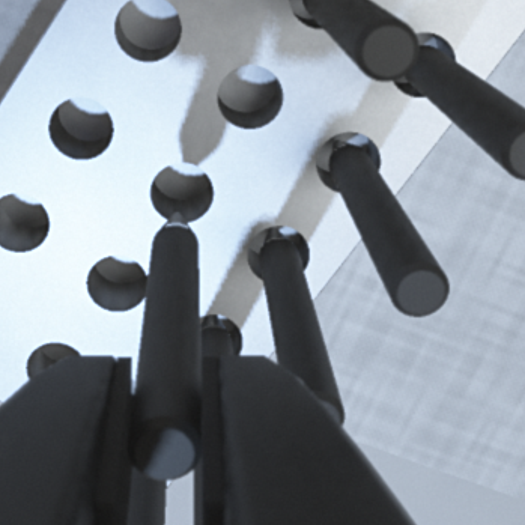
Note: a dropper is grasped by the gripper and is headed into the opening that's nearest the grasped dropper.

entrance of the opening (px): (181, 193)
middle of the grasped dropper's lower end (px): (176, 216)
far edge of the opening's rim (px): (180, 223)
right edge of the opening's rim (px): (214, 194)
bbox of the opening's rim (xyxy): [149, 162, 214, 223]
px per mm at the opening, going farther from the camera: 4.3
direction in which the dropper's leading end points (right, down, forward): [0.00, -0.27, 0.96]
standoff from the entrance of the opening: 13.5 mm
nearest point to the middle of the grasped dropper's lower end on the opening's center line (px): (181, 215)
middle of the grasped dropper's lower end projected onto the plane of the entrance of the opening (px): (178, 193)
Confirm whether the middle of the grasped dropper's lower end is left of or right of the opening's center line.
left
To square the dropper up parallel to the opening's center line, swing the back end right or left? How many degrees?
0°
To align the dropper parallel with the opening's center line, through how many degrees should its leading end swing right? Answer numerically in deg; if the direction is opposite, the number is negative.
0
